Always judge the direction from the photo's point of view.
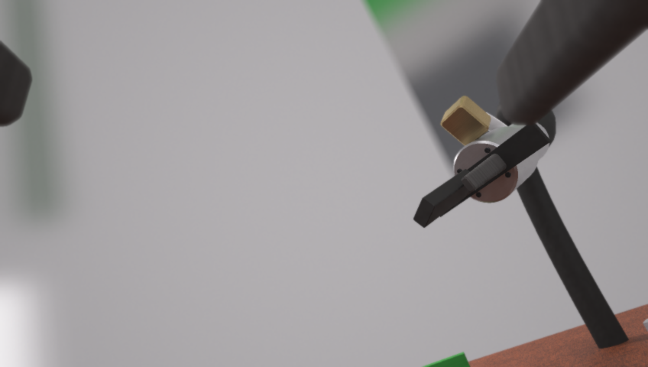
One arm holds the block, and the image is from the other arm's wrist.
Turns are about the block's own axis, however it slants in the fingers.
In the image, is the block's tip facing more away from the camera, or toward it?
Toward

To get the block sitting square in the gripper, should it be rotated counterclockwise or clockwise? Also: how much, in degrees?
22° clockwise

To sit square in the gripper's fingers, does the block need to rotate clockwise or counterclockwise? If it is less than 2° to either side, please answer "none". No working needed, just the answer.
Clockwise
